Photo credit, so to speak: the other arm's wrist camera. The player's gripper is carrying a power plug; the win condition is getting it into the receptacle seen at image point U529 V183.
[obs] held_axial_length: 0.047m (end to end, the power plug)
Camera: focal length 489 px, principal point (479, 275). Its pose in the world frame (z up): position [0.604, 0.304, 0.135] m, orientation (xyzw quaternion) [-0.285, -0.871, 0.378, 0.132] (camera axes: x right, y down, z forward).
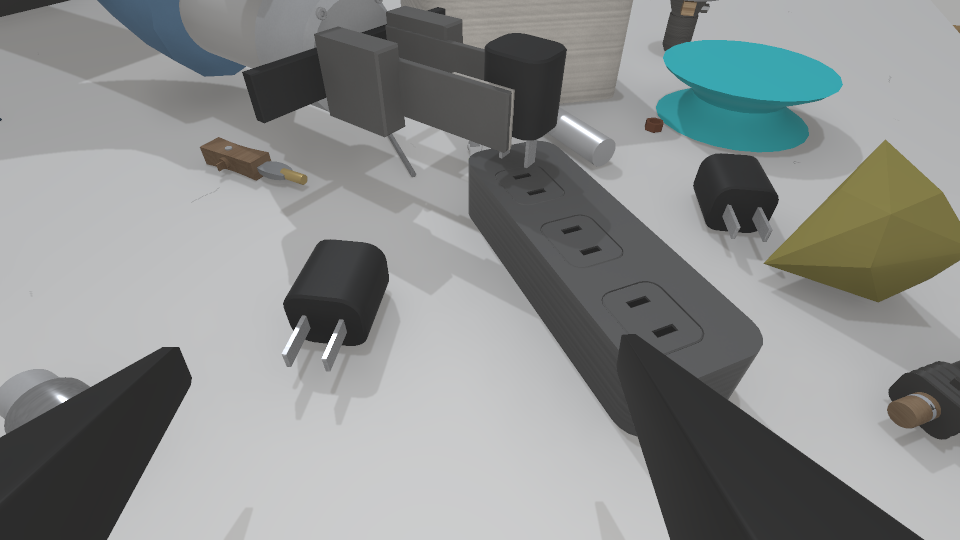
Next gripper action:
Roll the power plug 30° clockwise, as seen from its tail end. Shift the power plug 6 mm right and 15 mm closer to the camera. Then slide it straight in.

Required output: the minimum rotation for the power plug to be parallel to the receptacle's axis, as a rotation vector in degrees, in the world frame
[1, -1, 0]

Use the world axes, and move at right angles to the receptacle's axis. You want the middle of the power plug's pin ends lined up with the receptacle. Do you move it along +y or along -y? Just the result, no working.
+y

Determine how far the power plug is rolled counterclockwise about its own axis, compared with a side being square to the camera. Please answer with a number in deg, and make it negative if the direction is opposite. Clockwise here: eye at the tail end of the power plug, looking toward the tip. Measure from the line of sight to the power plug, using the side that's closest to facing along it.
-31

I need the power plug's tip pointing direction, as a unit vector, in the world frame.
[-0.01, -0.02, -1.00]
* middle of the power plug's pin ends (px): (516, 160)
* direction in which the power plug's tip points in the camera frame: [-0.02, 0.72, 0.70]
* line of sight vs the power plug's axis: 59°
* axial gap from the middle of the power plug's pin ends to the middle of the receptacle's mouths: 2 mm
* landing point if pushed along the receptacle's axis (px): (516, 163)
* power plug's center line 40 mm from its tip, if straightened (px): (523, 65)
